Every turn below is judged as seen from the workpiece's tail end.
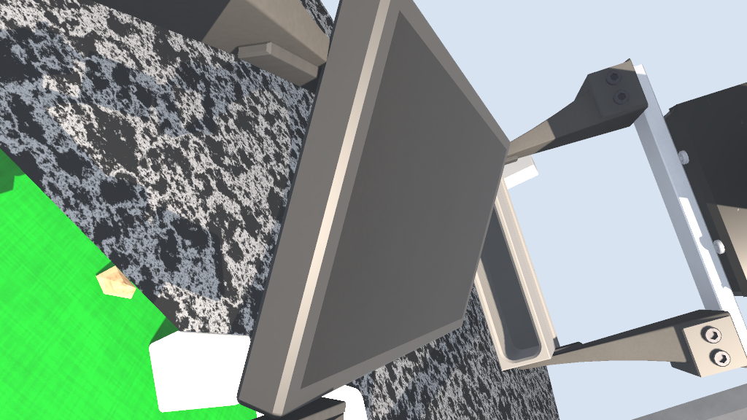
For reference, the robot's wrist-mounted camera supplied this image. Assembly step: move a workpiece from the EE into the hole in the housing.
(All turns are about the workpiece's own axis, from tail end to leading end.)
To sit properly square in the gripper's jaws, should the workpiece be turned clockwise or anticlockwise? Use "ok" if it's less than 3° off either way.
anticlockwise

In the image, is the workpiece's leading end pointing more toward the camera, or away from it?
away

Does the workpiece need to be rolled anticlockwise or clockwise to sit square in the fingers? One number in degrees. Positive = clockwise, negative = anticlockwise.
-12
